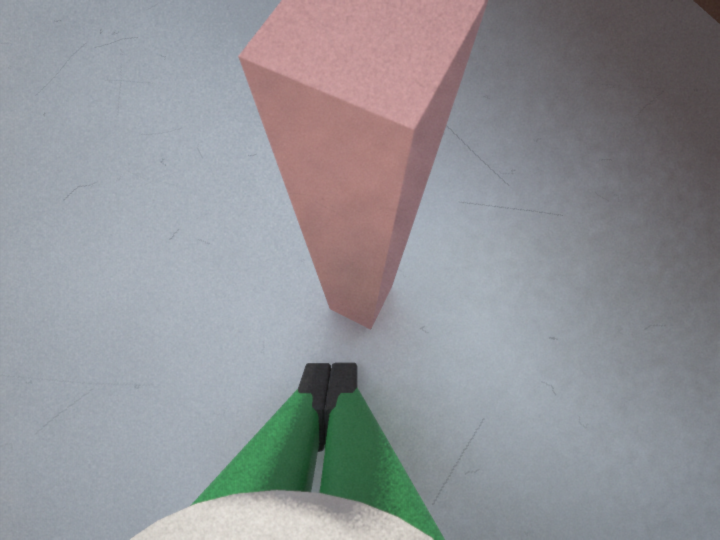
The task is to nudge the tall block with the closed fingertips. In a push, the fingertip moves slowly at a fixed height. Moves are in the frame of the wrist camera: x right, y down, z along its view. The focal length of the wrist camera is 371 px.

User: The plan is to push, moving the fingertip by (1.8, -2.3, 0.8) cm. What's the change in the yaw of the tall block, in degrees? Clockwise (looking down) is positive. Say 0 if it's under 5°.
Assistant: -33

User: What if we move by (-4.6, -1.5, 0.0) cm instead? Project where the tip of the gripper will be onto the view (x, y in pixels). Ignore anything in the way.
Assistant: (210, 339)

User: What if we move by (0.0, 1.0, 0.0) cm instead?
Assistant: (331, 407)

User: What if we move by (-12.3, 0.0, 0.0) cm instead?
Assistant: (5, 379)

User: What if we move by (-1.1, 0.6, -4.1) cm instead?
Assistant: (280, 449)

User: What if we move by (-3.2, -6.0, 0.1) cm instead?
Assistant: (246, 222)
